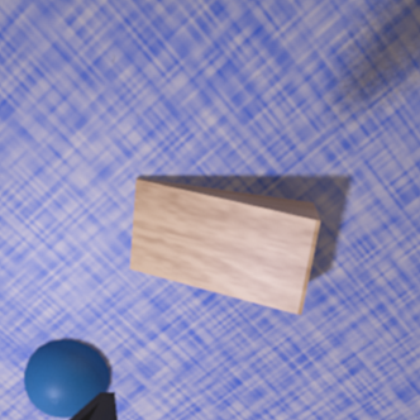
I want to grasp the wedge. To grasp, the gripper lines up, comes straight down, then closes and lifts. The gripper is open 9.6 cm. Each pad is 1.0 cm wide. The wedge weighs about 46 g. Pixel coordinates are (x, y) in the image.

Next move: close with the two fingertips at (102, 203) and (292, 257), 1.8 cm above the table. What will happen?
A finger hits the wedge on the way in.
